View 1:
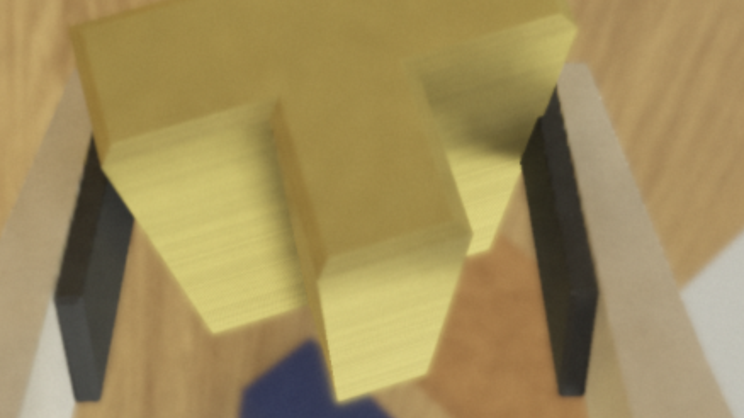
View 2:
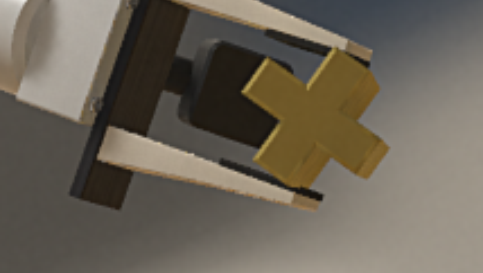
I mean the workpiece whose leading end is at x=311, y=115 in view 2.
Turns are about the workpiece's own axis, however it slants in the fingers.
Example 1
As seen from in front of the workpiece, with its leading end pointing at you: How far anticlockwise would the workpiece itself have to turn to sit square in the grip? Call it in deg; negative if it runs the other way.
16

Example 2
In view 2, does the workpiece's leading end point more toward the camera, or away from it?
toward

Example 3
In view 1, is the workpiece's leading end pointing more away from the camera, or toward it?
away
